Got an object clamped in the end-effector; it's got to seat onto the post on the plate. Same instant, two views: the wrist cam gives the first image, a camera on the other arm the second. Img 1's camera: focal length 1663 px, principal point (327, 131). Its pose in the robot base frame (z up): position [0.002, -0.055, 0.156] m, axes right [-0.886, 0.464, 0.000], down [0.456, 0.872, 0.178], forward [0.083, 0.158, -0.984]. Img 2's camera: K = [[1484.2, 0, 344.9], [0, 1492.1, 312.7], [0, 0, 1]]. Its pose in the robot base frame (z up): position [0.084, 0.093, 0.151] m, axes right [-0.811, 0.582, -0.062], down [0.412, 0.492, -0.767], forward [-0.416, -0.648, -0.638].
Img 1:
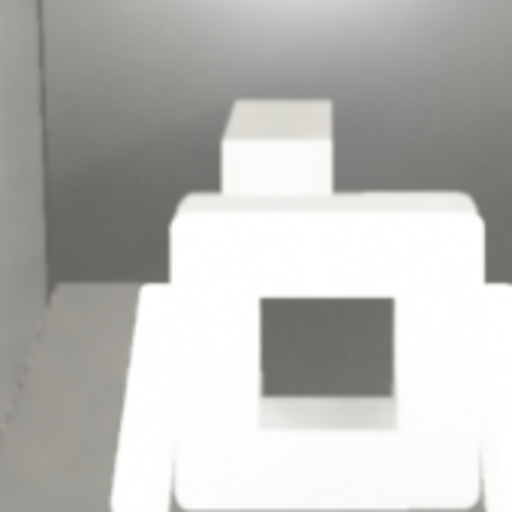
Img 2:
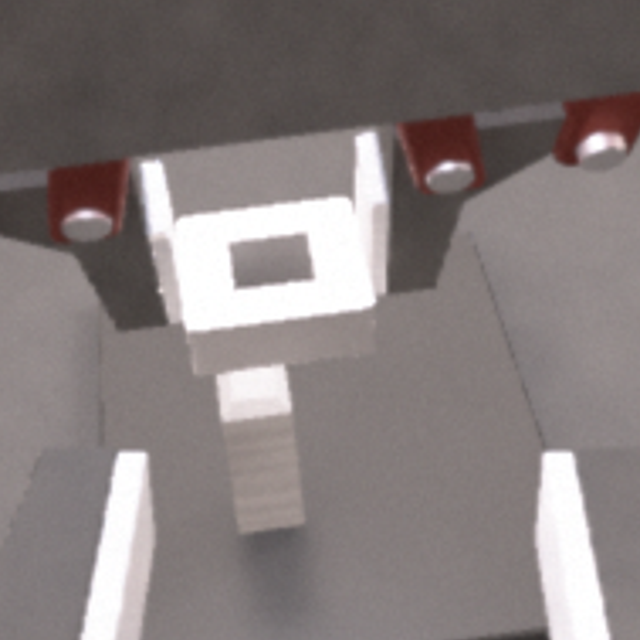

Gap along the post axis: 16.6 mm
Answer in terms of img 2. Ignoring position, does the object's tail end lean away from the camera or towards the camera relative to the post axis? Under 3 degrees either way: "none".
none
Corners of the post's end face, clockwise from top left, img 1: (243, 165), (310, 165), (310, 231), (243, 231)
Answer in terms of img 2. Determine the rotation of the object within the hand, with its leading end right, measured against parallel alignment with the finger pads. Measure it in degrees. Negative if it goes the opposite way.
0
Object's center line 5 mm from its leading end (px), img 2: (273, 274)
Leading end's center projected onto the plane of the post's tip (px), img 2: (289, 412)
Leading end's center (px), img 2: (276, 308)
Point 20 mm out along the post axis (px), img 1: (268, 262)
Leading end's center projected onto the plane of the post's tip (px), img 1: (326, 272)
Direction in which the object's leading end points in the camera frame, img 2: [0.05, 0.77, 0.64]
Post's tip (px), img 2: (252, 383)
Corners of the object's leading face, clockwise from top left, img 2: (183, 266), (351, 244), (377, 354), (194, 378)
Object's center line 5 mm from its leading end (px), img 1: (327, 355)
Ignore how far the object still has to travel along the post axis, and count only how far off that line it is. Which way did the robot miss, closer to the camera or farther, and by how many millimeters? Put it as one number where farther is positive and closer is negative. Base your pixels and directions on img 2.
-6.1 mm
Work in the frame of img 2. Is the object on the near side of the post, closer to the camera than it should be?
Yes
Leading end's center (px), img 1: (326, 333)
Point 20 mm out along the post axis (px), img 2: (234, 257)
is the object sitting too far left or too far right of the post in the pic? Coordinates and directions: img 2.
too far right
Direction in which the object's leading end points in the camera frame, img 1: [-0.01, -0.18, 0.98]
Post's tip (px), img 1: (277, 199)
